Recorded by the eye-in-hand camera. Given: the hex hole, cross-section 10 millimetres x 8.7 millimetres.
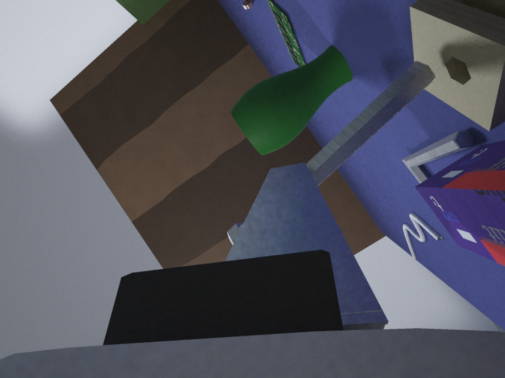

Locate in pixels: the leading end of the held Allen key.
[424, 70]

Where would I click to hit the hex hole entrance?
[457, 70]

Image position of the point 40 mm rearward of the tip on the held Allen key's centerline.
[330, 158]

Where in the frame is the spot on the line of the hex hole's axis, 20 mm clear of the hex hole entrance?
[398, 111]

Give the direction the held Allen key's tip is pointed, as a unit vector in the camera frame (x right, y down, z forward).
[0.71, -0.68, -0.16]

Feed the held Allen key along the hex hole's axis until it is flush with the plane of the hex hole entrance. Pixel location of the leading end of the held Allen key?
[438, 61]

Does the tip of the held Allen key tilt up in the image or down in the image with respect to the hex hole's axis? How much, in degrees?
Up, 8.7 degrees

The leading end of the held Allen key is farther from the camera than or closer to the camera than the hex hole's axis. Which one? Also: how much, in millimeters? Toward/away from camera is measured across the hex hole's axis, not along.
Farther, 5 mm

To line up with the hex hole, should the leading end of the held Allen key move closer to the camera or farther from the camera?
Closer
